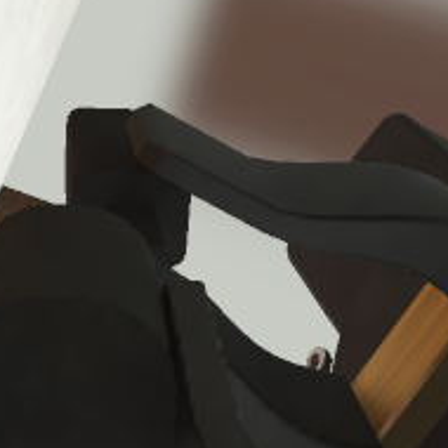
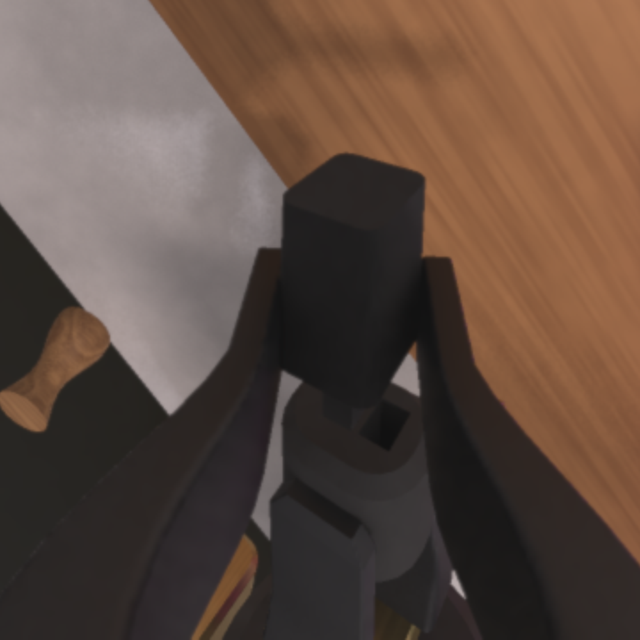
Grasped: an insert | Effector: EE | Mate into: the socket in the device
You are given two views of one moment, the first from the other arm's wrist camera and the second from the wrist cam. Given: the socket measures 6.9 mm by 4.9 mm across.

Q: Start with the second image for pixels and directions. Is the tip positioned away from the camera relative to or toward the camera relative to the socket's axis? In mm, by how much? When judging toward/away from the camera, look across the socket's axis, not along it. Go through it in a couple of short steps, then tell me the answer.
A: The second image: tip at [348, 406], socket at [384, 423]
The first image: tip at [138, 261], socket at [56, 328]
Let g be the gap along the axis, d the offset away from the second image's camera, and s the offset to the right in the second image
s ≈ -4.8 mm
In the second image it looks 1.4 mm out along the axis: 0.66 g + 0.75 d + 0.03 s = 1.4
In the first image it looks 9.3 mm across the axis (right is positive): -0.88 d - 0.47 s = 9.3
Solving: g = 11.4 mm, d = -8.0 mm
So: Toward, 8.0 mm
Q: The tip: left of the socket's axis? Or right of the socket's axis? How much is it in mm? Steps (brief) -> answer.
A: Tip at [348, 406], socket at [384, 423]
Gap along the axis ≈ 11.5 mm
Pushed straight in, it lands at [348, 477]
Its miss has a component of 35.6 px left
Scale that way ≈ 7.37 px/mm
Offset = 35.6 / 7.37 = 4.8 mm
So: Left, 4.8 mm
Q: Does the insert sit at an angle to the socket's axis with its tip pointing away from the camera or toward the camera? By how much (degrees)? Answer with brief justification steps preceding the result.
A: Tip at [348, 406]
20 mm back along its center line: [353, 263]
If it were straight, that would be at [349, 268]
The difference has a component of 4.6 px away from the camera
At about 5.69 px/mm, that's 4.6 / 5.69 = 0.8 mm
Its tail end leans asin(0.8 / 20) = 2° that way, so its tip points toward the camera
So: Toward, 2 degrees
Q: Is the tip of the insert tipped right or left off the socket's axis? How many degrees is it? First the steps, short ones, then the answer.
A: Tip at [348, 406]
20 mm back along its center line: [353, 263]
If it were straight, that would be at [349, 268]
The difference has a component of 3.9 px right
At about 8.53 px/mm, that's 3.9 / 8.53 = 0.5 mm
Its tail end leans asin(0.5 / 20) = 1° that way, so its tip points left
So: Left, 1 degree
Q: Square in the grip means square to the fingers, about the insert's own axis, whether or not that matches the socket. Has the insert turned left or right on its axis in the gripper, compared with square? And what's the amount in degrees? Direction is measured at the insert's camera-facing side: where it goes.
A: Left, 28 degrees
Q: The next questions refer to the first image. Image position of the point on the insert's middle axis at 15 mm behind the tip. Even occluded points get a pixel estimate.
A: [123, 196]
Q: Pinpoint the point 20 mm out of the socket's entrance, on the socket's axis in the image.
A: [59, 222]
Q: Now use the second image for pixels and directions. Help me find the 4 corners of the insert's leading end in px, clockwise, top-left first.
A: [346, 382], [374, 396], [351, 433], [322, 417]
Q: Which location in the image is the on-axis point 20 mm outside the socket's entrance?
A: [387, 303]
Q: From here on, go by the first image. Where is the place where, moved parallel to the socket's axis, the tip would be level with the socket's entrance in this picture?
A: [147, 328]
